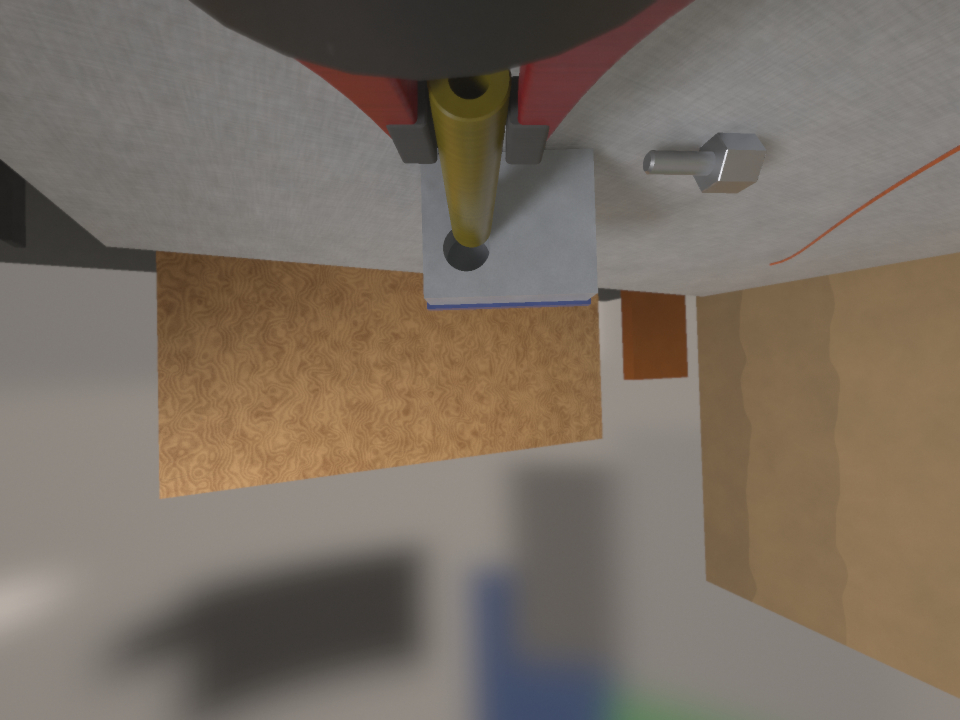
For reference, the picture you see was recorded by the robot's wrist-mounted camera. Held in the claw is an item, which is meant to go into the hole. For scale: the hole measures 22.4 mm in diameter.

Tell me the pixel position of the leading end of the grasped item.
[471, 227]
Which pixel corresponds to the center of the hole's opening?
[466, 247]
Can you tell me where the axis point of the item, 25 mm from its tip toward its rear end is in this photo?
[471, 209]
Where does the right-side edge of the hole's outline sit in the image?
[489, 243]
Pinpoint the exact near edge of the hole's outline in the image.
[470, 270]
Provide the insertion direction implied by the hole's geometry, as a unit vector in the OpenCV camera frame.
[0.03, 0.02, 1.00]
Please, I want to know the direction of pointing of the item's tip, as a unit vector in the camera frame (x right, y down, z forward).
[-0.02, -0.01, 1.00]
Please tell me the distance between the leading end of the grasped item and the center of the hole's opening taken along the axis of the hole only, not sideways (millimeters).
3.5
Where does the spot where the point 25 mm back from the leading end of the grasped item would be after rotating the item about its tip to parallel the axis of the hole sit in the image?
[468, 207]
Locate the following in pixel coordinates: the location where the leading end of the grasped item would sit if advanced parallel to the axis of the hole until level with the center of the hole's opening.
[471, 230]
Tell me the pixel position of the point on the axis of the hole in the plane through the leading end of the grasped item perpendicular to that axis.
[466, 245]
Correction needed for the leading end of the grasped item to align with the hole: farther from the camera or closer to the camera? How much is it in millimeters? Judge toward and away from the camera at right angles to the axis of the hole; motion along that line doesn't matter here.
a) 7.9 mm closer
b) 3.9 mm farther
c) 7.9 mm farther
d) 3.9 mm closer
a
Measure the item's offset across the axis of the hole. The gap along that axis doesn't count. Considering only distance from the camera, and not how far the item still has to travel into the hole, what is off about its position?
It is too far from the camera
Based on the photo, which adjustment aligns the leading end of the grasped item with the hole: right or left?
Left
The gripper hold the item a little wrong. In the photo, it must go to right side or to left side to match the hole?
Left side
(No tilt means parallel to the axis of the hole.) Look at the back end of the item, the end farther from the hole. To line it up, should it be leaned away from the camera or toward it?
Away
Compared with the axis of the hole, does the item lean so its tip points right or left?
Left
